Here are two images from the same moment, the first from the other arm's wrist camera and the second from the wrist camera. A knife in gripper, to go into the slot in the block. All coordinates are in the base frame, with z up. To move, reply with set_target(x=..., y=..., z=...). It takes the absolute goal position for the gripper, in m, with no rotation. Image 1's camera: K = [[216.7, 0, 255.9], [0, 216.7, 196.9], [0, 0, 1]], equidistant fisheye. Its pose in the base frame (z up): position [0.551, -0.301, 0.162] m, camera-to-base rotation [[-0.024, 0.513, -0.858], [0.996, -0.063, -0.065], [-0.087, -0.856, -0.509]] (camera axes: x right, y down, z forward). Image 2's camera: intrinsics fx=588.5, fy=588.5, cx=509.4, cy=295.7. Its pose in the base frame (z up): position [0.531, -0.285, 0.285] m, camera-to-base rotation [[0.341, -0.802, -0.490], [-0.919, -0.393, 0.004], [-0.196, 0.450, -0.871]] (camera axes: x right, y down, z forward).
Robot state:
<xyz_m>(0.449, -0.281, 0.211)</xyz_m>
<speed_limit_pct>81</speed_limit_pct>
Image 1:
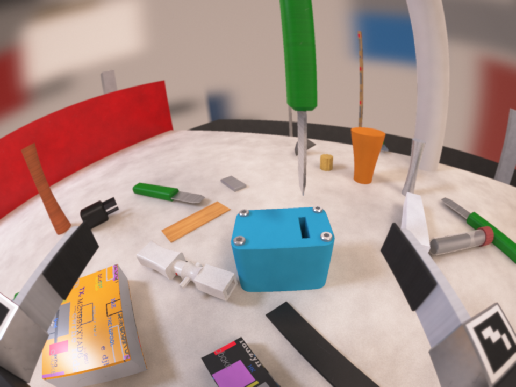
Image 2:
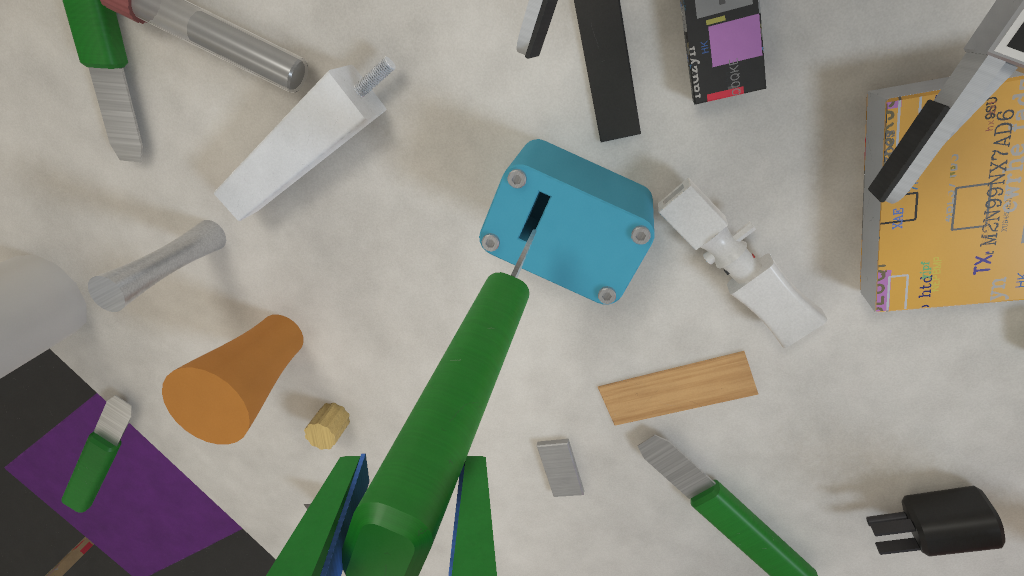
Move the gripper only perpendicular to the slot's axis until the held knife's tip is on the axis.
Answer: set_target(x=0.448, y=-0.278, z=0.211)
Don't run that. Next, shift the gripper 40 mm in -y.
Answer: set_target(x=0.449, y=-0.321, z=0.211)
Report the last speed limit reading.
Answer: 81%
